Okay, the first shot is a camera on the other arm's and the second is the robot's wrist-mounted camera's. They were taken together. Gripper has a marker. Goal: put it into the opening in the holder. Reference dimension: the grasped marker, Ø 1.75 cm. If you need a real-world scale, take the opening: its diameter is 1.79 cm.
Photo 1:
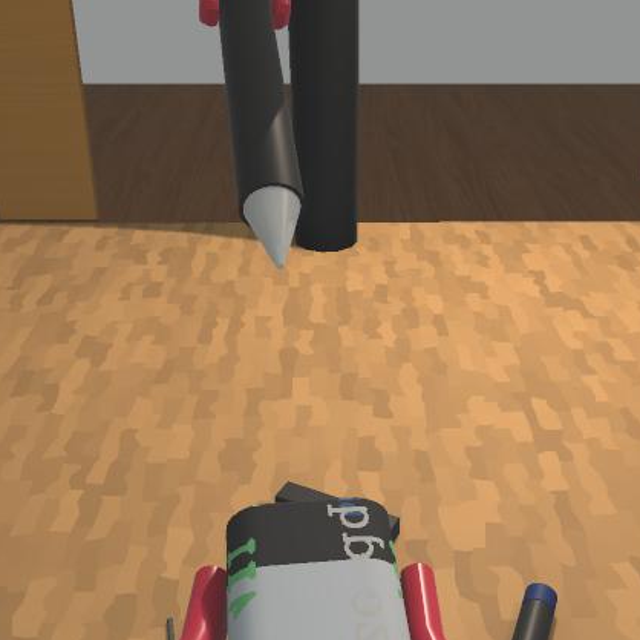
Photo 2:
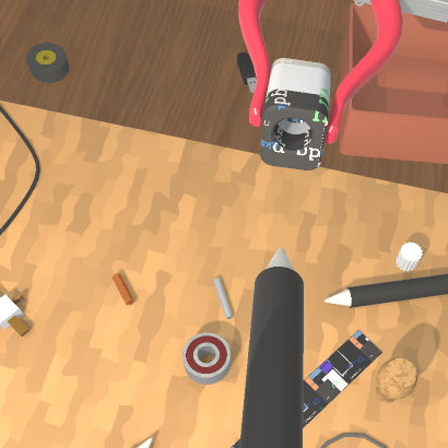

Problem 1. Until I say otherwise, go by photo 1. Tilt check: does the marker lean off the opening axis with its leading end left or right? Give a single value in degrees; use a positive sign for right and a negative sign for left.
2
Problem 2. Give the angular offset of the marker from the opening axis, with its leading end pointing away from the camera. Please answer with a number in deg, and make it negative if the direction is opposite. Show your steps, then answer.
Leading end at (280, 266)
50 mm back along its center line: (262, 137)
If it were straight, that would be at (270, 161)
The difference has a component of 25.4 px towards the camera
At about 3.12 px/mm, that's 25.4 / 3.12 = 8.1 mm
Its tail end leans asin(8.1 / 50) = 9° that way, so its leading end points away from the camera
Answer: 9
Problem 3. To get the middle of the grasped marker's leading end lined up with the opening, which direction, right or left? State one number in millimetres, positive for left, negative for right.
-0.3
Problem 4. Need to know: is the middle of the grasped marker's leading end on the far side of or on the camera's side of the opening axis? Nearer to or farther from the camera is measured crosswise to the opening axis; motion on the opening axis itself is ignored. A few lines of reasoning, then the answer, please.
Photo 1: leading end at (280, 266), opening at (308, 544)
Photo 2: leading end at (281, 249), opening at (292, 136)
Let g be the gap along the axis, d the offset away from photo 1's camera, and s the offset to the right in photo 1
s ≈ -0.3 mm
In photo 1 it looks 66.4 mm out along the axis: 0.82 g - 0.57 d = 66.4
In photo 2 it looks 40.9 mm out along the axis: 0.6 g + 0.8 d - 0.05 s = 40.9
Solving: g = 76.6 mm, d = -6.3 mm
Answer: camera's side
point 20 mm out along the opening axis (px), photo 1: (300, 461)
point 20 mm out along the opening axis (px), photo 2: (289, 164)
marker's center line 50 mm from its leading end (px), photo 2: (276, 345)
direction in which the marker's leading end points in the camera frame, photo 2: [0.02, -0.71, 0.71]
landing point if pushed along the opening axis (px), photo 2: (296, 124)
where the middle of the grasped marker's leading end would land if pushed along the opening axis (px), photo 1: (304, 522)
